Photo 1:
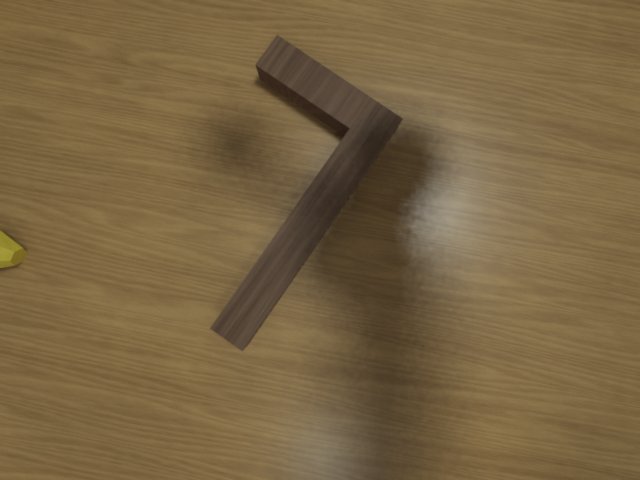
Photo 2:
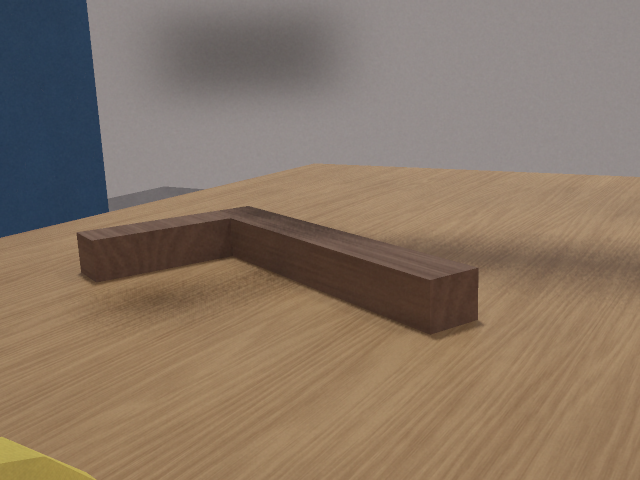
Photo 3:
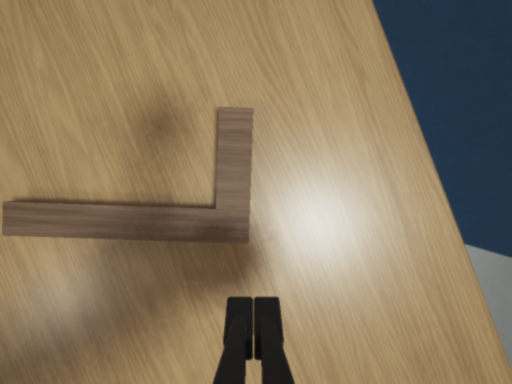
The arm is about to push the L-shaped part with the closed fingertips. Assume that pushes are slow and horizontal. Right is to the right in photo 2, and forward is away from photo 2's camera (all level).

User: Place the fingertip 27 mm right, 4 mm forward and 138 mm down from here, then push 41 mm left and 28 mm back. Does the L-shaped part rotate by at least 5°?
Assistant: Yes.
